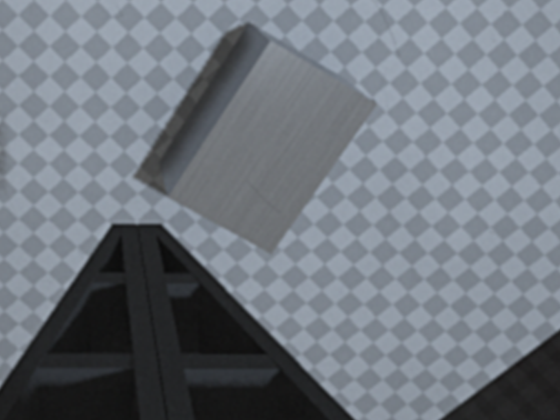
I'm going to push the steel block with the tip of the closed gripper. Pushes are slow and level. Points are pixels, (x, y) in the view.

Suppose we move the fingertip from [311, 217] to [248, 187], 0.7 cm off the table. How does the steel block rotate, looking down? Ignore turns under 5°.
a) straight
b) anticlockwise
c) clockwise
c
